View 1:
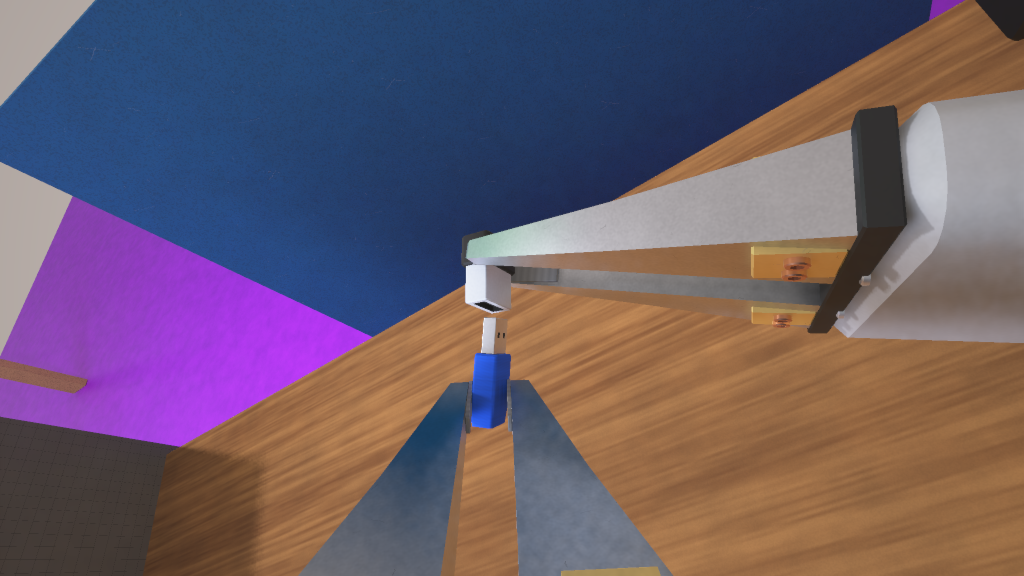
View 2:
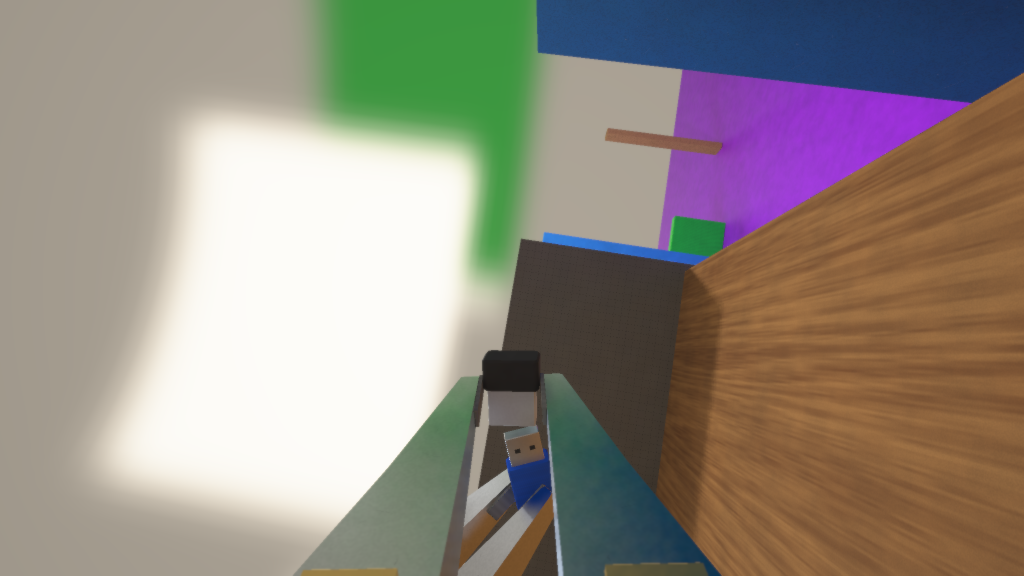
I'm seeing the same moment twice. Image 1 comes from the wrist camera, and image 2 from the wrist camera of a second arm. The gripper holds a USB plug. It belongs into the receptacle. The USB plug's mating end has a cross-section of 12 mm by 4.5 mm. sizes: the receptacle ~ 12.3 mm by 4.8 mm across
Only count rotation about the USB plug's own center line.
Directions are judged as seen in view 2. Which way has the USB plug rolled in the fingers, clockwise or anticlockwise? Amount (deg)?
clockwise, 18.6°
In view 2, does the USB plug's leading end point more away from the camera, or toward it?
toward
